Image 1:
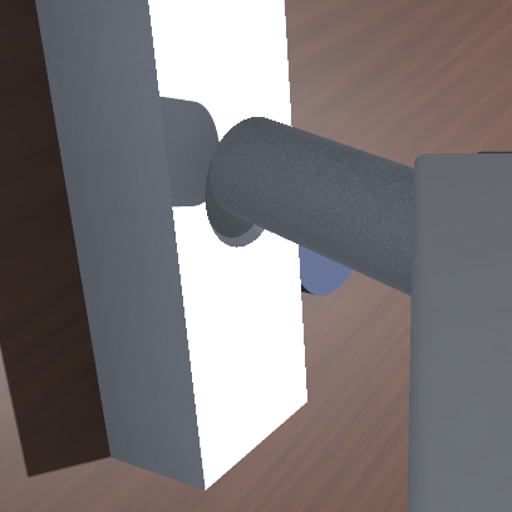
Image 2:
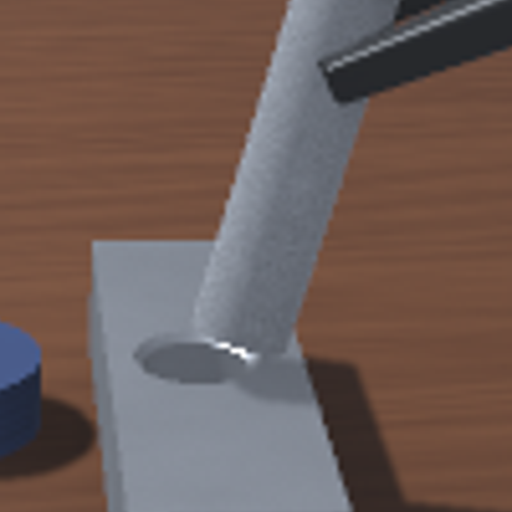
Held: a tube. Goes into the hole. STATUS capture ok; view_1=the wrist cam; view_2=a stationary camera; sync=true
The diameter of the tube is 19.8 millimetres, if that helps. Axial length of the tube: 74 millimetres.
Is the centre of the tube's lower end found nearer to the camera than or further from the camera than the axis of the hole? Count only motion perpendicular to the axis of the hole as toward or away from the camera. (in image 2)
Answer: nearer

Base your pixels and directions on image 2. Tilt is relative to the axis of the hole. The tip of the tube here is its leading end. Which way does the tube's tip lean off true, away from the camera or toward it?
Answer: Toward

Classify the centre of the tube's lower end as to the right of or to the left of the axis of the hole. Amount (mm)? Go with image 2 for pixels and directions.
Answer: 8.6 mm right

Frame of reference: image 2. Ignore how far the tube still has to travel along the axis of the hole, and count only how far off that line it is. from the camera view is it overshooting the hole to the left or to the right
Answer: to the right

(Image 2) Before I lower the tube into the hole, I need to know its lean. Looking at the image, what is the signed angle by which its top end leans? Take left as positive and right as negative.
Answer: -14°

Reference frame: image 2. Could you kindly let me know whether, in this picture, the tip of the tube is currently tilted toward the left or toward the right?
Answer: The tip is tilted toward the left.
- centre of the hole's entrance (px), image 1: [244, 187]
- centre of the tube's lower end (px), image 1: [252, 167]
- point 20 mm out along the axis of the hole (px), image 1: [327, 200]
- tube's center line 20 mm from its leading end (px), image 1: [323, 195]
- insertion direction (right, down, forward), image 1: [-0.90, -0.17, 0.41]
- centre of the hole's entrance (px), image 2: [196, 357]
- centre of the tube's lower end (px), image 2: [239, 334]
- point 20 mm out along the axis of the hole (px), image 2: [199, 266]
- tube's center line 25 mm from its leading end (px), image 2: [276, 218]
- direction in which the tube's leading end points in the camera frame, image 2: [-0.28, 0.92, 0.27]
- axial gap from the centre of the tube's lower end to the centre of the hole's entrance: 8.3 mm
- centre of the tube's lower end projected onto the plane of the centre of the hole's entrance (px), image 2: [238, 372]
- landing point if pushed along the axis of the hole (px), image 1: [217, 162]
